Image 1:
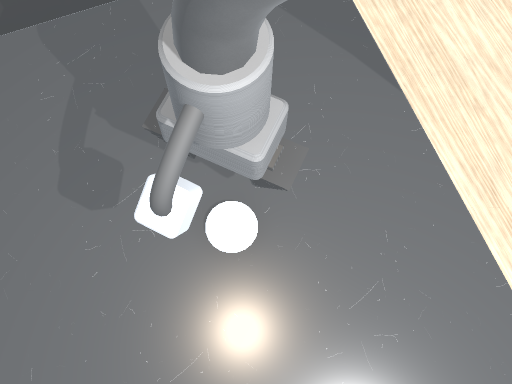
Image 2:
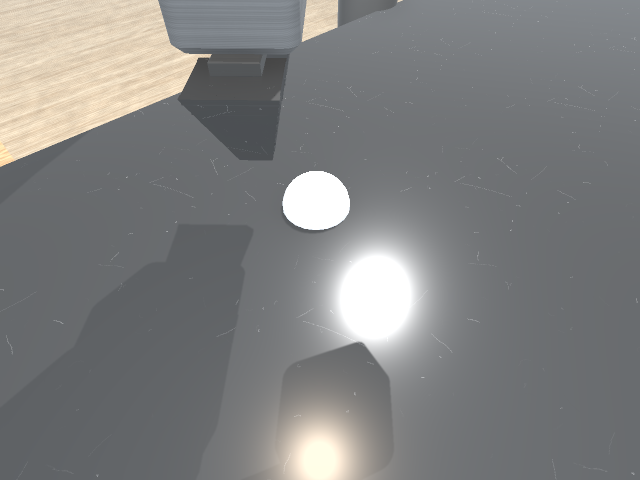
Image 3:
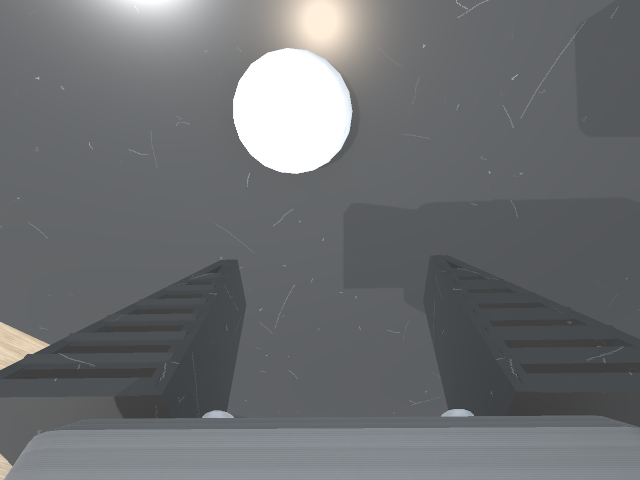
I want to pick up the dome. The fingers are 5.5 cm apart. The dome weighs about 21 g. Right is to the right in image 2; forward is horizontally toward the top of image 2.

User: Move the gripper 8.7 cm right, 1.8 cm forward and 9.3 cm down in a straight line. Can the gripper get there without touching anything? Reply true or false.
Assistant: false
